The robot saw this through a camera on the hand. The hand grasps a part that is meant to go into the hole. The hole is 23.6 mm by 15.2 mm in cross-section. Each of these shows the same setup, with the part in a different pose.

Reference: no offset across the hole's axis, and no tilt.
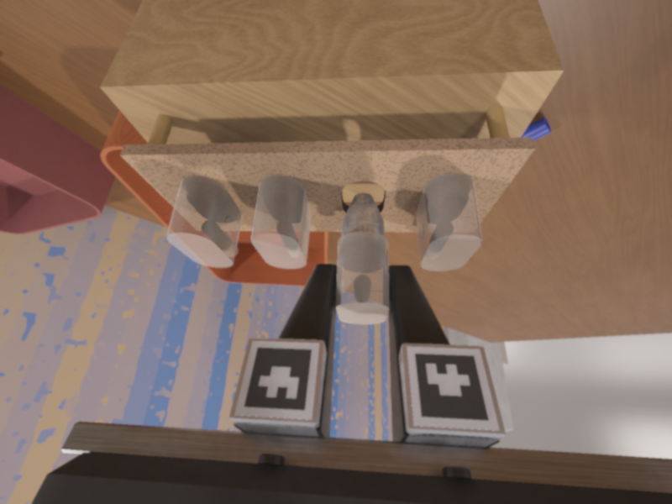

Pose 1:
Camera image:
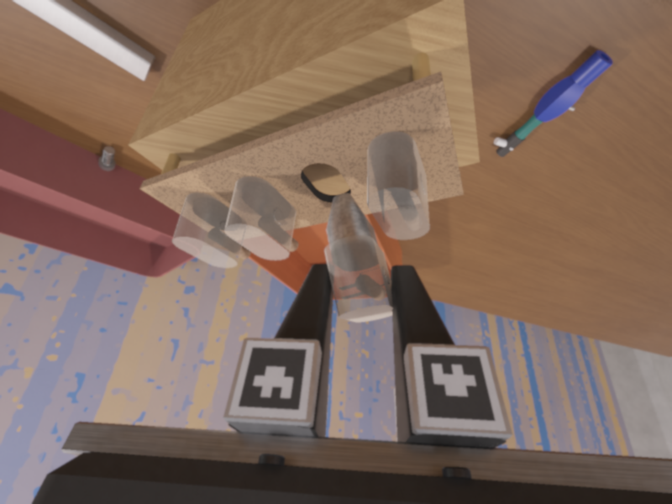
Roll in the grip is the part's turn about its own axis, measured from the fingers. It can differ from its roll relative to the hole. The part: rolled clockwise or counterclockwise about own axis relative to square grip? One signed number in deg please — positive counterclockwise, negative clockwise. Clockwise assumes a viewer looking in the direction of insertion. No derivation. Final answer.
+16

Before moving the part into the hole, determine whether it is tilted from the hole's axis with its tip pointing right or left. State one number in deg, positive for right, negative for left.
-15

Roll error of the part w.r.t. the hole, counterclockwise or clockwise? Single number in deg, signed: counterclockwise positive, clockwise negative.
-5

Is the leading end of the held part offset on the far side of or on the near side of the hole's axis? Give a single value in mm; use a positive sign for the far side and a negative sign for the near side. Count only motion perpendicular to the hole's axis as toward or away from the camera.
-4

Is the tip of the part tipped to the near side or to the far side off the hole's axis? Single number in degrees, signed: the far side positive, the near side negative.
-5

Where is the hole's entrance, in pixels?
(326, 184)

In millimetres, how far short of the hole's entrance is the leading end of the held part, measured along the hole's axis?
9 mm

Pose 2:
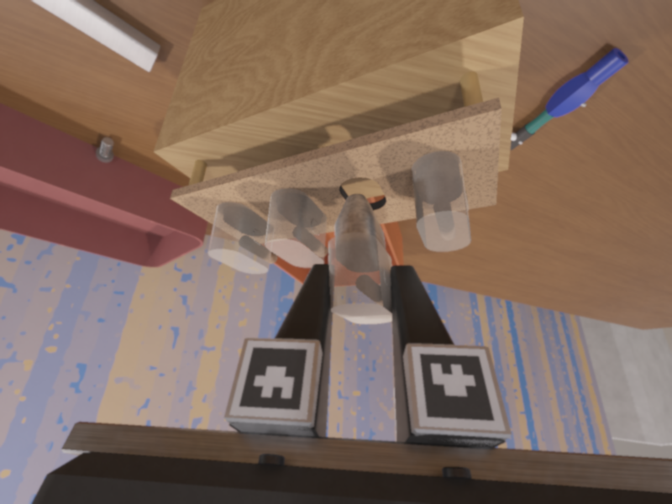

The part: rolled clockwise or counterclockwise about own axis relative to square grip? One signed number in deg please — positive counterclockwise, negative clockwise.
+20

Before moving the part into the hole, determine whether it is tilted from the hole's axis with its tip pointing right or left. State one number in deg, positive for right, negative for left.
-4

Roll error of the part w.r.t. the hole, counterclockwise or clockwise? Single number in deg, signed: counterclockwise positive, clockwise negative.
0

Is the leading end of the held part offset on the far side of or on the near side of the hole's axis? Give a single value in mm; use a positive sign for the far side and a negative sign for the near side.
-5

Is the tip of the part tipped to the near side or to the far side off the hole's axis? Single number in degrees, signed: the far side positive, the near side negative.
+1

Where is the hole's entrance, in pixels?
(363, 195)

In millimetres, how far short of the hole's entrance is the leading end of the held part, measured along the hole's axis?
6 mm

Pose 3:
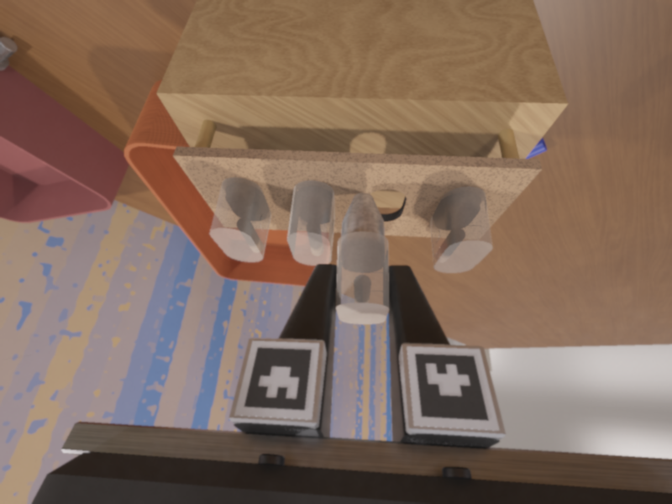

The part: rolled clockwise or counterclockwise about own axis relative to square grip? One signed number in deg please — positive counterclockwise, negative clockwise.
0

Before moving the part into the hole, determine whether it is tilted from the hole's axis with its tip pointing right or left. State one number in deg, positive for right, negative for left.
-1

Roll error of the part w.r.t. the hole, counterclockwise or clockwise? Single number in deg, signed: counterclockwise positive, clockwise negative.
+3

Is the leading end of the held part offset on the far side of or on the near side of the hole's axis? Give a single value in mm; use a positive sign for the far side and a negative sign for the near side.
-12

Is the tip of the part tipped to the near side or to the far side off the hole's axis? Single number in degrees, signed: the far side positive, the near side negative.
-1

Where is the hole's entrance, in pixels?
(384, 207)

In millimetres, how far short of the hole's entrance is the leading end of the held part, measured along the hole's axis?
5 mm

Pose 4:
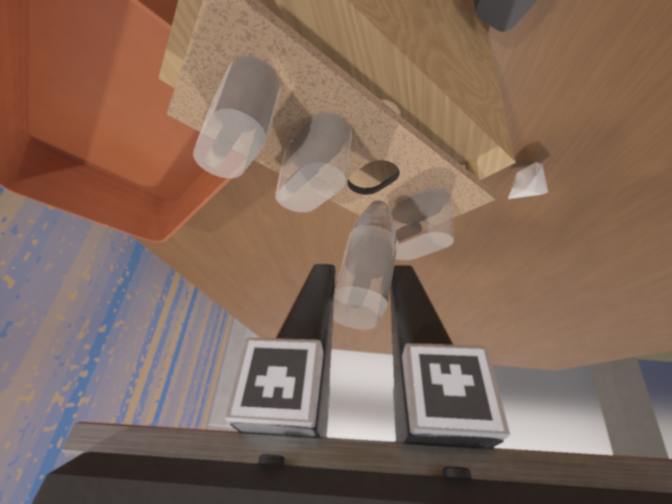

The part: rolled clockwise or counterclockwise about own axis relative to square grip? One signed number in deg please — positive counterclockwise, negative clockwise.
-9

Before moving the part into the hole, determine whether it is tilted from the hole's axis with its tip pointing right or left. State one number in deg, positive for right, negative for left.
+7

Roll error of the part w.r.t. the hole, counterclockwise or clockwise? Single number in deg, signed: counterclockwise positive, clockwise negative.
+33

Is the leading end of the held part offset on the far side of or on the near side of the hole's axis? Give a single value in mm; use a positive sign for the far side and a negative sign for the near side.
-3

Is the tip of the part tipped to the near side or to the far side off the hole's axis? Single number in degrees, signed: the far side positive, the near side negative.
+8

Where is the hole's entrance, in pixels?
(372, 178)

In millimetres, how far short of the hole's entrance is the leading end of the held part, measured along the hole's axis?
17 mm

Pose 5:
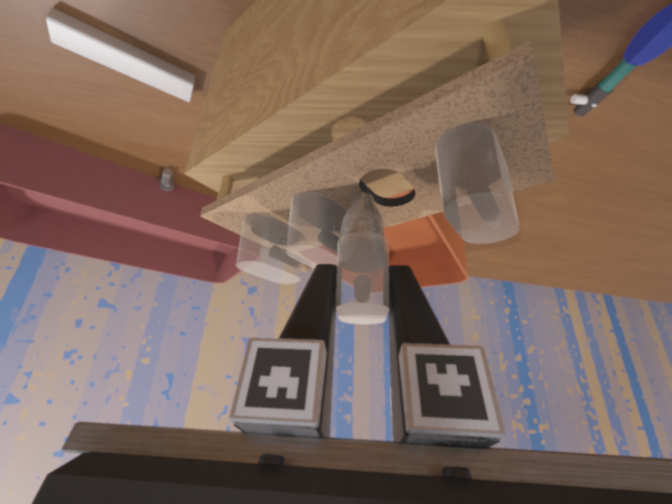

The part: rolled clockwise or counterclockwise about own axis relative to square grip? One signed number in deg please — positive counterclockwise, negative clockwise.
0

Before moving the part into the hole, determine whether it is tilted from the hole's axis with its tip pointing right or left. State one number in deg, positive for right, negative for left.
0

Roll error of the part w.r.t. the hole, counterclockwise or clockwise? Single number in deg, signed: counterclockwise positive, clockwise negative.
-33

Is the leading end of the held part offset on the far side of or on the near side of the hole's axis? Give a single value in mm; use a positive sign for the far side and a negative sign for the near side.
+4

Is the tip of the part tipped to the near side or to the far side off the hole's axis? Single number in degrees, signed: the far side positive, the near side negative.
0

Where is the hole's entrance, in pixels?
(387, 189)

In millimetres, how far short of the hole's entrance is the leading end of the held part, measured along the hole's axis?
2 mm

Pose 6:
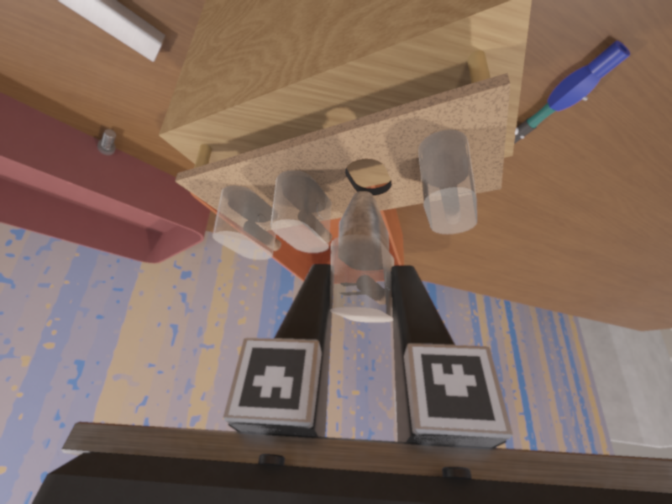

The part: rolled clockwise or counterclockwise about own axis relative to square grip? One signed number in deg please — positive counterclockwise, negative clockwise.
+19

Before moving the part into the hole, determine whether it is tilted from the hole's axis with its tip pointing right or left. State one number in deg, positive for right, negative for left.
0

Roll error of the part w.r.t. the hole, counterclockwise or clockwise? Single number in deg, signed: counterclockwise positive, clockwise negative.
0

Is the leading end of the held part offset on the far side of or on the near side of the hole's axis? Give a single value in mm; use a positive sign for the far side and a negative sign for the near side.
-5

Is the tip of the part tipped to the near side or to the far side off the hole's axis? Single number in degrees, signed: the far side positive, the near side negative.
-3

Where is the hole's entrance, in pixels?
(369, 178)

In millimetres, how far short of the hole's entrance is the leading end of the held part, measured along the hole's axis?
12 mm
